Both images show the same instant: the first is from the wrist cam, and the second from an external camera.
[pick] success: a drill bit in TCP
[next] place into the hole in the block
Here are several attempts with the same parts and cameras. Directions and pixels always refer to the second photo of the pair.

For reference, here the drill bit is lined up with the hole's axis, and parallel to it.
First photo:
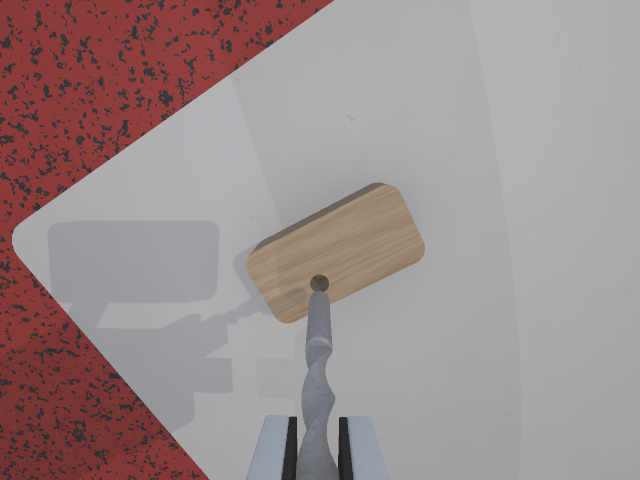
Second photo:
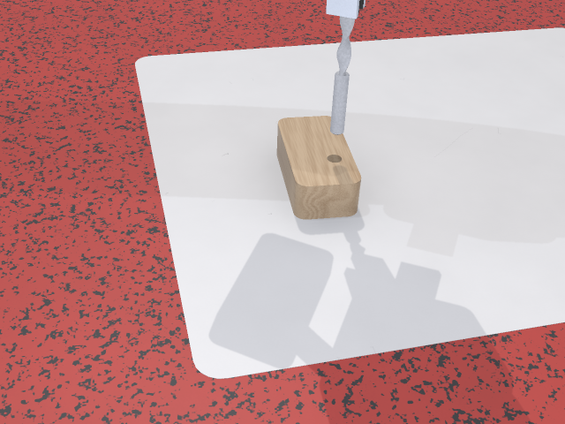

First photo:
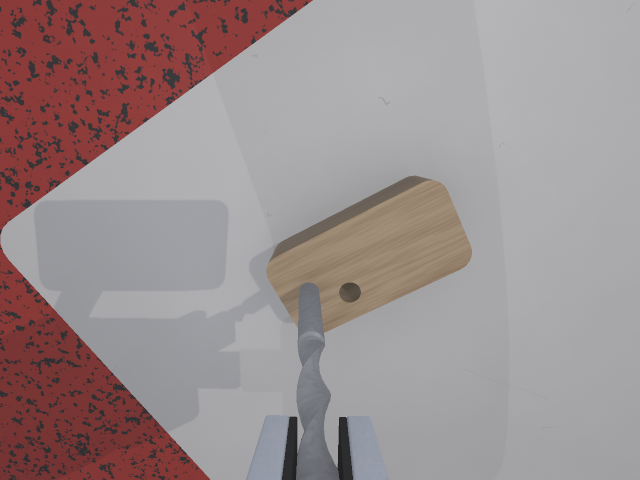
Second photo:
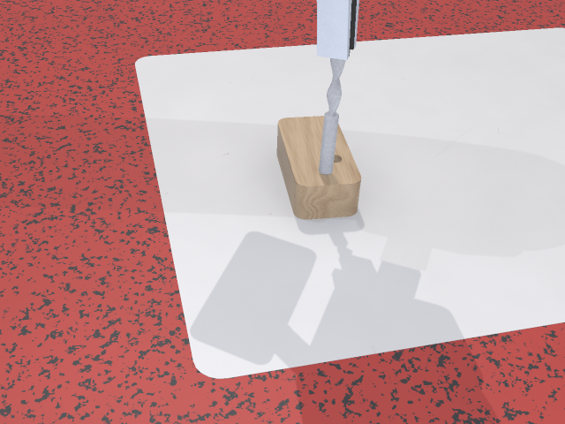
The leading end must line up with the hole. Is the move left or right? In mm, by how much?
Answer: 4.4 mm right
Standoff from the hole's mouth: 0.7 mm

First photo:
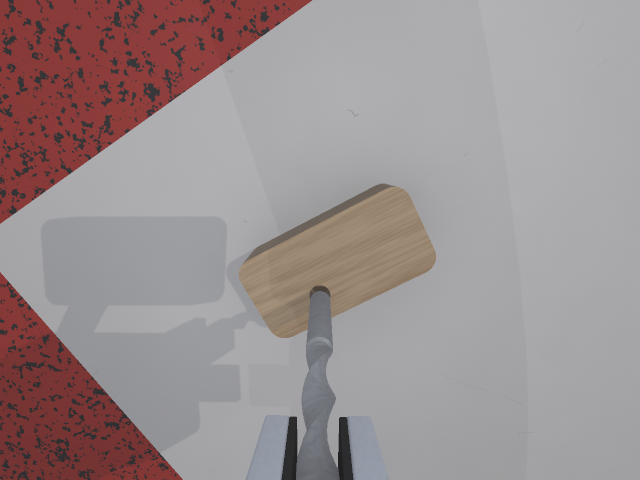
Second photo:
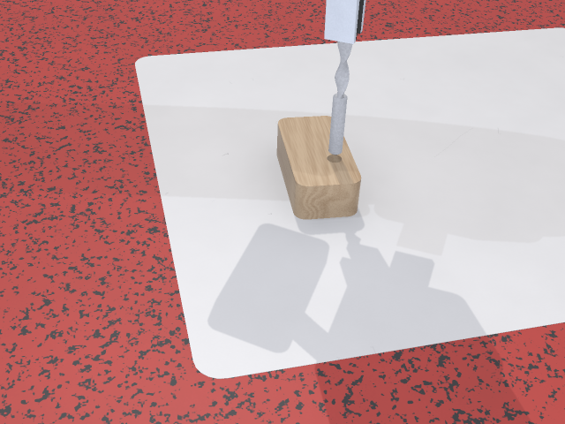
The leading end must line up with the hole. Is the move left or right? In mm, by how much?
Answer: 0.1 mm left
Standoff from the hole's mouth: 4.5 mm

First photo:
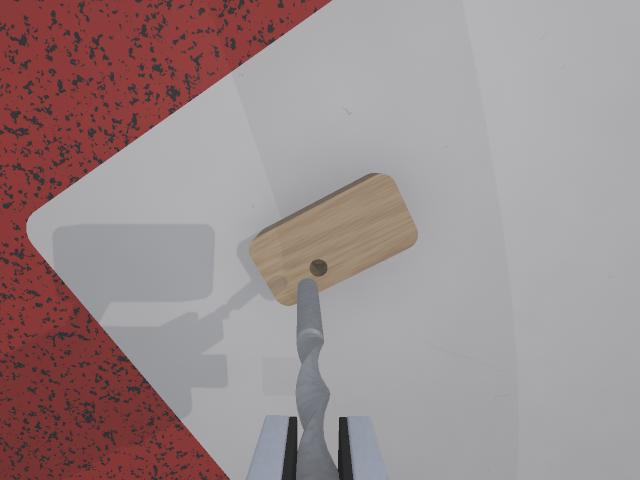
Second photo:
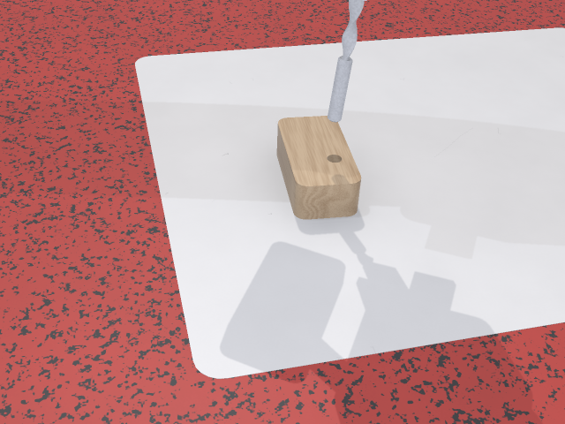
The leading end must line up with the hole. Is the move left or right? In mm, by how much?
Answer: 2.2 mm right
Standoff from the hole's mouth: 28.0 mm

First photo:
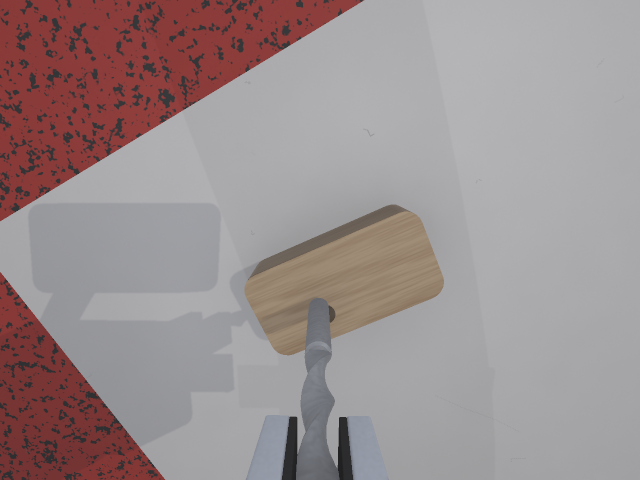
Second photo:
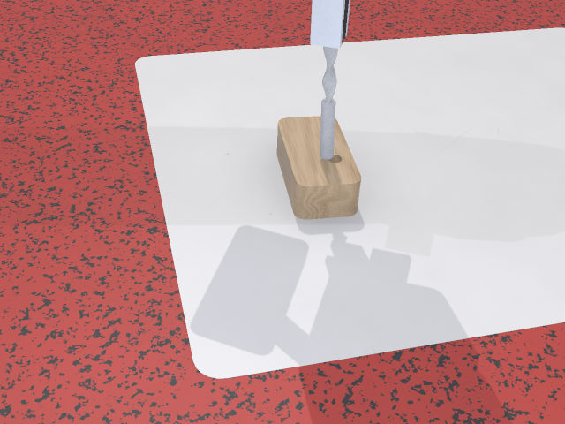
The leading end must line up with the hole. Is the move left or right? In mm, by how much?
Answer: 4.6 mm right
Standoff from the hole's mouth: 1.8 mm

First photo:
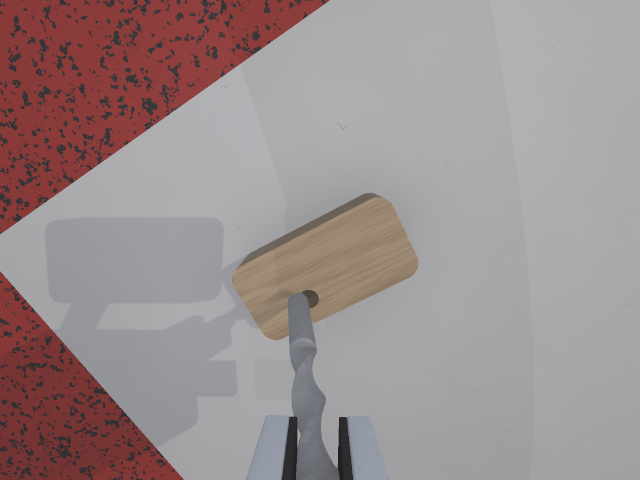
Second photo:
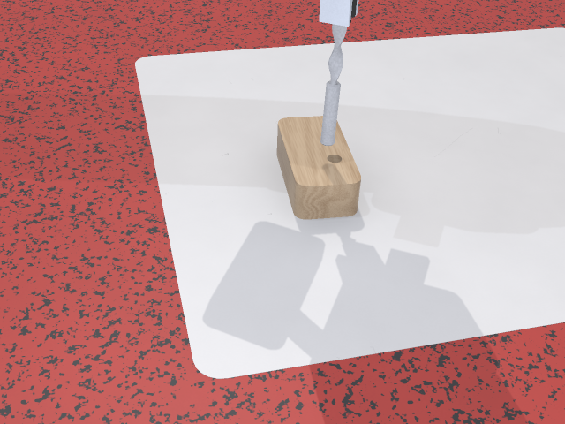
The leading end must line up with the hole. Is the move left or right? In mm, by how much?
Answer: 4.8 mm right
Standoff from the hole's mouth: 11.6 mm
